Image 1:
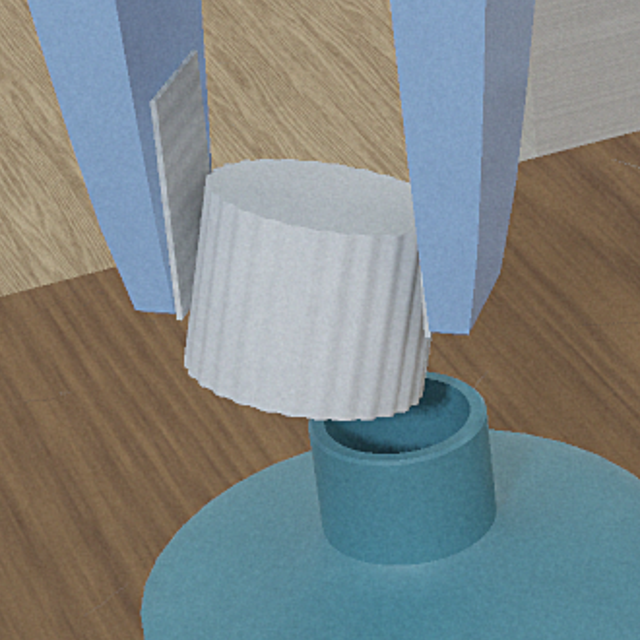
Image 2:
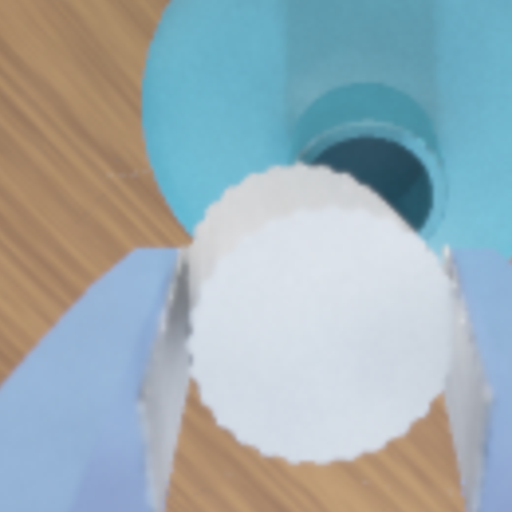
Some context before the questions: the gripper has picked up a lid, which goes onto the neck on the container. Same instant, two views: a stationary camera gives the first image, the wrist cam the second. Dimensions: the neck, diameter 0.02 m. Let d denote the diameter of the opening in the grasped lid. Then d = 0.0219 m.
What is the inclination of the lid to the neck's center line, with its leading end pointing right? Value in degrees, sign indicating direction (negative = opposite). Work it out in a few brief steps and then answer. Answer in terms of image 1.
Leading end at (304, 375)
20 mm back along its center line: (328, 200)
If it were straight, that would be at (280, 212)
The difference has a component of 48.3 px right
At about 9.49 px/mm, that's 48.3 / 9.49 = 5.1 mm
Its rear end leans asin(5.1 / 20) = 15° that way, so its leading end points left
Answer: -15
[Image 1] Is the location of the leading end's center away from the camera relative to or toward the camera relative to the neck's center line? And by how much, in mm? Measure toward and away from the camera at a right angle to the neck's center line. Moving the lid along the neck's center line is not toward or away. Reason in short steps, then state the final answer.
Image 1: leading end at (304, 375), neck at (397, 414)
Image 2: leading end at (296, 273), neck at (366, 198)
Let g be the gap along the axis, d the offset away from image 1's camera, and s the offset to the right in image 1
s ≈ -9.6 mm
In image 1 it looks 5.4 mm out along the axis: 0.86 g + 0.51 d + 0.01 s = 5.4
In image 2 it looks 8.4 mm out along the axis: 0.46 g - 0.86 d - 0.23 s = 8.4
Solving: g = 8.1 mm, d = -2.9 mm
Answer: Toward, 2.9 mm
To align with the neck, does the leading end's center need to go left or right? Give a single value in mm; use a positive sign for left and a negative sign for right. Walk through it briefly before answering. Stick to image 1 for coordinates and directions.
Leading end at (304, 375), neck at (397, 414)
Gap along the axis ≈ 8.1 mm
Pushed straight on, it lands at (312, 438)
Its miss has a component of 86.7 px left
Scale that way ≈ 9.03 px/mm
Offset = 86.7 / 9.03 = 9.6 mm
Answer: -9.6
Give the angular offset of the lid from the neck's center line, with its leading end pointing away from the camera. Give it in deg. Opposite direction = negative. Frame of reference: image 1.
-10
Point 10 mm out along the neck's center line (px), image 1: (387, 337)
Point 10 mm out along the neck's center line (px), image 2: (368, 239)
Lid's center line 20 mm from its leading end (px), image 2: (325, 338)
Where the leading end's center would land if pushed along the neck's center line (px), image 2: (300, 239)
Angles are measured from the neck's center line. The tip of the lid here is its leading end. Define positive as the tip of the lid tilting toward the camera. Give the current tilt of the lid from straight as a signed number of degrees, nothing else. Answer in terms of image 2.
-14
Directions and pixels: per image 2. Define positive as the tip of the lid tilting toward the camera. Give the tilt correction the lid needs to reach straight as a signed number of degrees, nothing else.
14
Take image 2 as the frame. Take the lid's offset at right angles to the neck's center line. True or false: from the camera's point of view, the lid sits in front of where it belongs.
False
